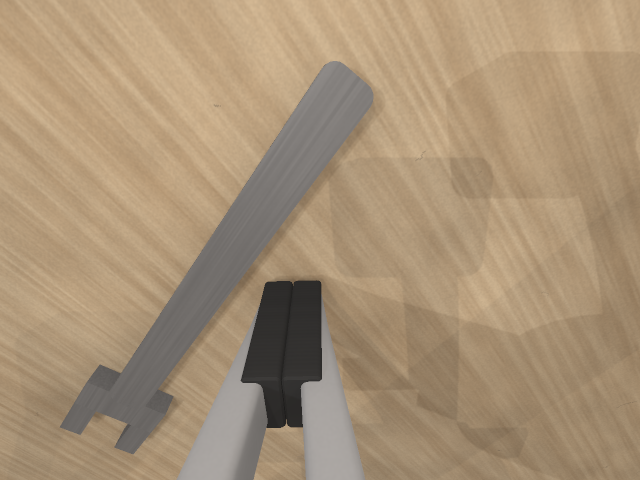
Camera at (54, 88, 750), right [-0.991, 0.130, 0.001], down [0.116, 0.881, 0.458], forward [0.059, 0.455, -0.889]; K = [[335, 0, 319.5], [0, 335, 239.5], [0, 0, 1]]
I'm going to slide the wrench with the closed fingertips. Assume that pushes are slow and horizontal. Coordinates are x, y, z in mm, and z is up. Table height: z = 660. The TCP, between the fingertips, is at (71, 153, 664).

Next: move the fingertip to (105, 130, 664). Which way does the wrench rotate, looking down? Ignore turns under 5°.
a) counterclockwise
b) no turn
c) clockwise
a
